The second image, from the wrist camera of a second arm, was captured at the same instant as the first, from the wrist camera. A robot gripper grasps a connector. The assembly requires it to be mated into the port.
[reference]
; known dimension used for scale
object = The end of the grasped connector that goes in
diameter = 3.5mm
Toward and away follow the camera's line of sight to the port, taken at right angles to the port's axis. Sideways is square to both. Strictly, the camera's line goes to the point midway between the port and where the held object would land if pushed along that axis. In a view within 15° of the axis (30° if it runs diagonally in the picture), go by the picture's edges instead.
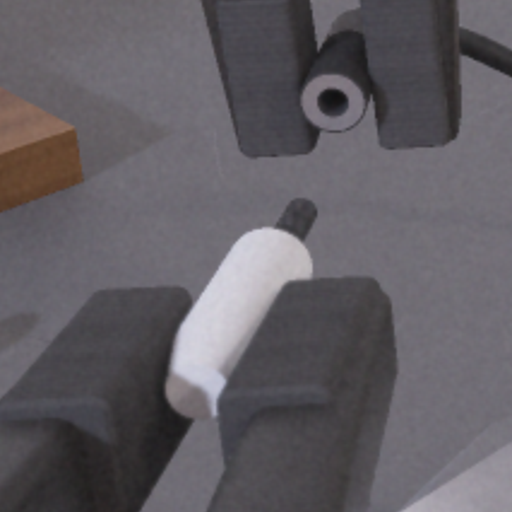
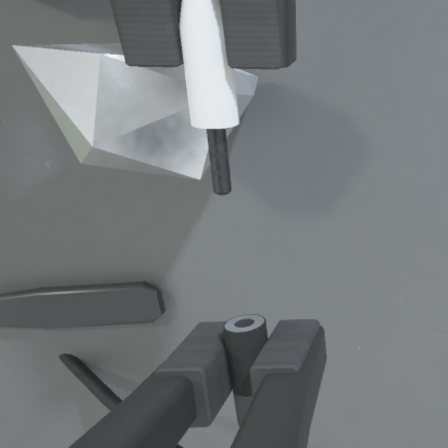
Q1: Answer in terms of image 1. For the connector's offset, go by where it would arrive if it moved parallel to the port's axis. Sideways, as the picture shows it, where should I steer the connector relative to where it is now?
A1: Further left
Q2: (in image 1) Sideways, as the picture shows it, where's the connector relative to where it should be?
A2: Too far right
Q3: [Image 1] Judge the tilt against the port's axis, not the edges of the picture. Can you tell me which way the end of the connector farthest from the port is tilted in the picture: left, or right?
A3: Left
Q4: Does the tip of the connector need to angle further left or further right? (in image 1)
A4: Further left
